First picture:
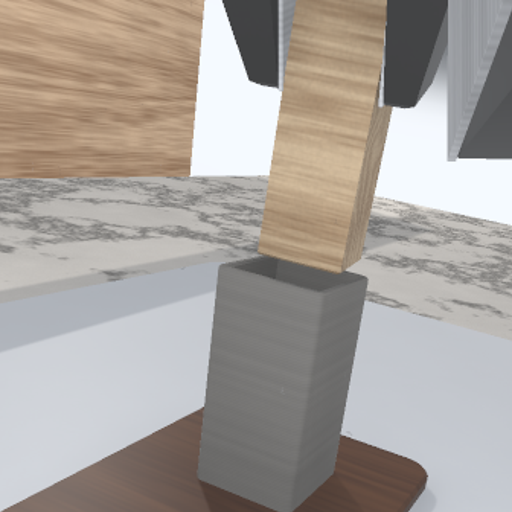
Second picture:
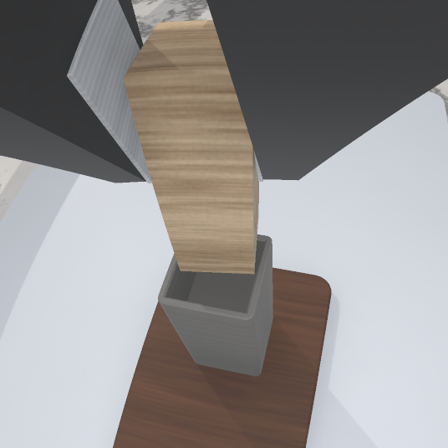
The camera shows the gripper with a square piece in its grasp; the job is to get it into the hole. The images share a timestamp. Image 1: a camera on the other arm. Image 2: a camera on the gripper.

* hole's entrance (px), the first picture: (297, 271)
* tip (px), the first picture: (311, 257)
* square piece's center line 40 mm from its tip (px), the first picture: (349, 49)
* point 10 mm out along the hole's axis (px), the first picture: (304, 221)
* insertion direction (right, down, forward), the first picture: [-0.17, 0.93, 0.34]
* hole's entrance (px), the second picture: (215, 267)
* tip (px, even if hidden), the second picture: (220, 242)
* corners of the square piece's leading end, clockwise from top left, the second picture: (193, 215), (256, 217), (252, 273), (182, 270)
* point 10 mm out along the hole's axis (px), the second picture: (209, 243)
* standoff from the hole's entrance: 2 mm
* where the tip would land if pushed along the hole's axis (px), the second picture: (221, 247)
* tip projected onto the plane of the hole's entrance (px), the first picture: (309, 267)
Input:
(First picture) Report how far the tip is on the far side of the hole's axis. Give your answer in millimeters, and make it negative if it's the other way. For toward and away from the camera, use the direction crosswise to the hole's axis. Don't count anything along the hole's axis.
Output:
5
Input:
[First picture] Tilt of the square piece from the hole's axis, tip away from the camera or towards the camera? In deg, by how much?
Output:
away, 1 deg
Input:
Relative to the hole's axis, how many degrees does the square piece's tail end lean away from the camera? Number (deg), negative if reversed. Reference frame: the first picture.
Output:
-1
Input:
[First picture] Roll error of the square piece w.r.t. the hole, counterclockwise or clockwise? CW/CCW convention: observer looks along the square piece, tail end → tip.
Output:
counterclockwise
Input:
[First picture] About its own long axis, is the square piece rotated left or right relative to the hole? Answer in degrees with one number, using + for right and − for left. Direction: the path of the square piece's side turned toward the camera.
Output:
9
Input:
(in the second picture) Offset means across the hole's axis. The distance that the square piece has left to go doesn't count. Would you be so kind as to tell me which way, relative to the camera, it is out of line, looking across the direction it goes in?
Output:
Away from the camera
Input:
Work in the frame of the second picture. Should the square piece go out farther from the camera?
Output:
No
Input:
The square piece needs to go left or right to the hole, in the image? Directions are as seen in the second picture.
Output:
Left
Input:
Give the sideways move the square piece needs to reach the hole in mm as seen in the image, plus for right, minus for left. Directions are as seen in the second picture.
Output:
-3 mm
